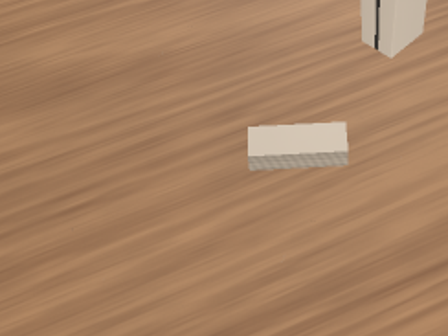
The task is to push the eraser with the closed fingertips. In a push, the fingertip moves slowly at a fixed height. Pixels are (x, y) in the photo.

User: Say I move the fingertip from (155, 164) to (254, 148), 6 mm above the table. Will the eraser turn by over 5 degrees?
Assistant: No.
